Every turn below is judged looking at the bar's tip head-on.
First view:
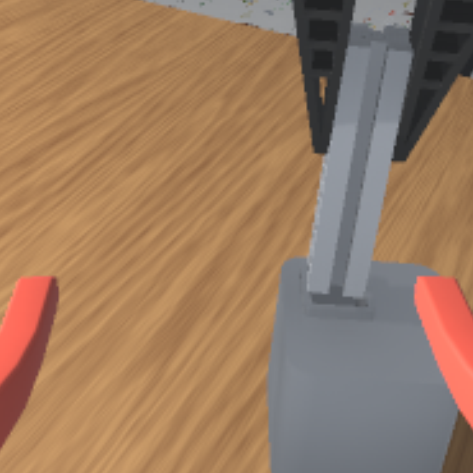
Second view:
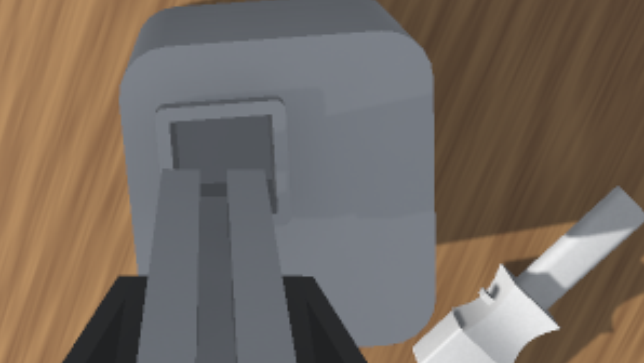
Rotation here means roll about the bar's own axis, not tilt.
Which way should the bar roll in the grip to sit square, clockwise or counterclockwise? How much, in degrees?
0°
